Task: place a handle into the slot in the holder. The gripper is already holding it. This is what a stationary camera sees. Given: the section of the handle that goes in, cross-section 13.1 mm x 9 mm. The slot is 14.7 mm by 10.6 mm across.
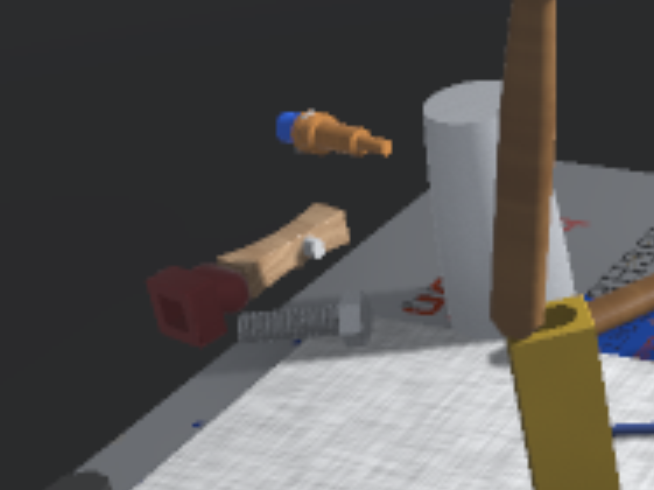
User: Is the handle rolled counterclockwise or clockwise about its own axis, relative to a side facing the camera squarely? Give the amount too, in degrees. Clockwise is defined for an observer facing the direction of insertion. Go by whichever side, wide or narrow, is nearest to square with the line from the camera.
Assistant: Unclear from this view: somewhere between 29° clockwise and 1° counterclockwise. I'd look again from closer, or from another side.
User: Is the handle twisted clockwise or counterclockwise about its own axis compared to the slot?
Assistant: Clockwise
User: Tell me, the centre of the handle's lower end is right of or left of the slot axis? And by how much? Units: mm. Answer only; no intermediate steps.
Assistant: Left, 7.8 mm
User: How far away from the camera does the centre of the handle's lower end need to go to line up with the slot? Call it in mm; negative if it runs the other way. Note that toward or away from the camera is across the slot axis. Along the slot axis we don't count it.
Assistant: 5.3
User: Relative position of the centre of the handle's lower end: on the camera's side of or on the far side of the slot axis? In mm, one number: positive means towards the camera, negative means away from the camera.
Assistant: 5.3
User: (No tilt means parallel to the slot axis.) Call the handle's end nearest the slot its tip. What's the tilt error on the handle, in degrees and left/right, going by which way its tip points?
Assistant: 11° left
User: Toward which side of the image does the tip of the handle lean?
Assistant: Left
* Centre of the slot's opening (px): (547,318)
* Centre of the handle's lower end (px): (515,332)
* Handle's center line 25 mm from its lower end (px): (520,239)
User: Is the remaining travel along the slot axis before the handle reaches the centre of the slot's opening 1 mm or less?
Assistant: Yes
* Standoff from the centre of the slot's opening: 0.9 mm
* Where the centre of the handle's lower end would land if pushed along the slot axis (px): (516,335)
